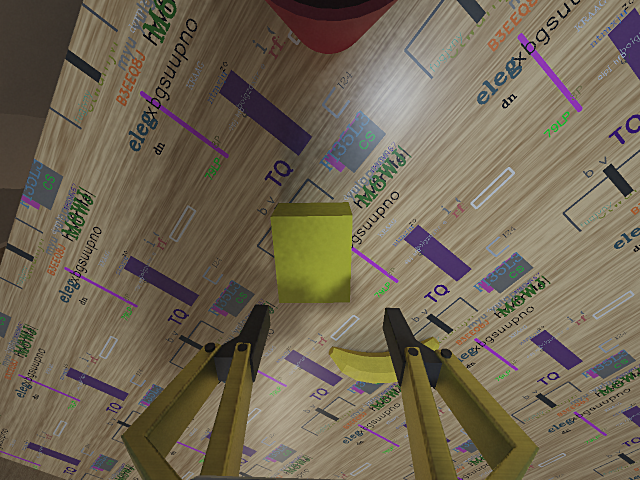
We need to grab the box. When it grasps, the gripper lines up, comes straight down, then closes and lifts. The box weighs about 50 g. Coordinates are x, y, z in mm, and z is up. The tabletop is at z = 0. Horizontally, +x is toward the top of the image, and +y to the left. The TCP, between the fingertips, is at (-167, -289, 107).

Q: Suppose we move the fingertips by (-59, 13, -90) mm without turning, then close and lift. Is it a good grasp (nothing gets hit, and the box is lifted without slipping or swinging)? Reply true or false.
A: false
